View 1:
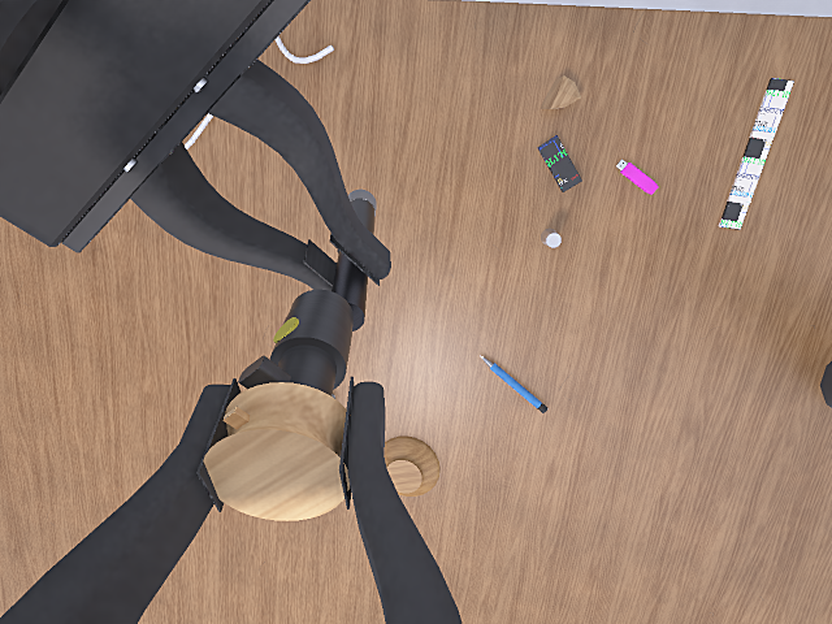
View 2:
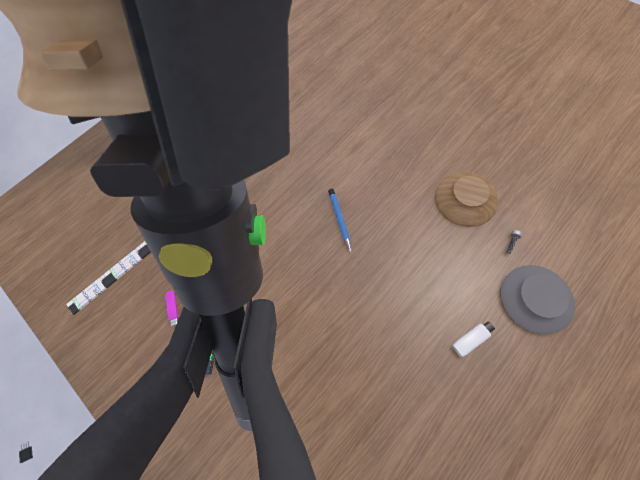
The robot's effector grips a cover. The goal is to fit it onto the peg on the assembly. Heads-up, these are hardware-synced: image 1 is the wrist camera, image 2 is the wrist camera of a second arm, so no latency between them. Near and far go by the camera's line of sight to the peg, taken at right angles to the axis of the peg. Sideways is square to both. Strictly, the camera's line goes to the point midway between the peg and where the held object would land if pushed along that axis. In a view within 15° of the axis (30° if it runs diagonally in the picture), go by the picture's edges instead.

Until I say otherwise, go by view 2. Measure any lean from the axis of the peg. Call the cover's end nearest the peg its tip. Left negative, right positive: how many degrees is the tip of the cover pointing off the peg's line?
3°
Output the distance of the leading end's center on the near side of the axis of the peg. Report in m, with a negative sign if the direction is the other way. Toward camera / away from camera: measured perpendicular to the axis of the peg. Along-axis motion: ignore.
0.0075
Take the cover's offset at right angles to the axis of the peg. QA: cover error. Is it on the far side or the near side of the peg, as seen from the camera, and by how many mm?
Near side, 7.5 mm
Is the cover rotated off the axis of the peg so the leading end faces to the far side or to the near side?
Far side
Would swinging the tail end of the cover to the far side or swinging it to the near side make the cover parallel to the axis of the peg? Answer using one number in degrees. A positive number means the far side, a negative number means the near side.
3
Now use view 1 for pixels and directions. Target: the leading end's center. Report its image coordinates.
(322, 315)
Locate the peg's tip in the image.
(345, 317)
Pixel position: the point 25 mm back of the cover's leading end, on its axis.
(309, 364)
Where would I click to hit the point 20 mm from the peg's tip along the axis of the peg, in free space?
(340, 358)
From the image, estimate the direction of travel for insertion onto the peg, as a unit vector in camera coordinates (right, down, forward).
[-0.04, -0.61, 0.79]
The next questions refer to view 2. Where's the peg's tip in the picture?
(207, 264)
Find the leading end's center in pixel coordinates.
(220, 279)
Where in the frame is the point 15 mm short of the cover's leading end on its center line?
(205, 236)
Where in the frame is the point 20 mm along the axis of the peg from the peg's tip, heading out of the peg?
(188, 201)
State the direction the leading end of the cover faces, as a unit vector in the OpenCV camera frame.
[0.02, 0.70, 0.71]
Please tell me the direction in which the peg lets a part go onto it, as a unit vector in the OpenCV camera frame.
[0.00, 0.75, 0.66]
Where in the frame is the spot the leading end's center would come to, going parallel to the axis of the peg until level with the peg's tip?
(221, 281)
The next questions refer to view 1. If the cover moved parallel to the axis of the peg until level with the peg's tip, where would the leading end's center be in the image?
(322, 314)
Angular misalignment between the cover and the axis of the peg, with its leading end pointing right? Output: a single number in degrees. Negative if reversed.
2
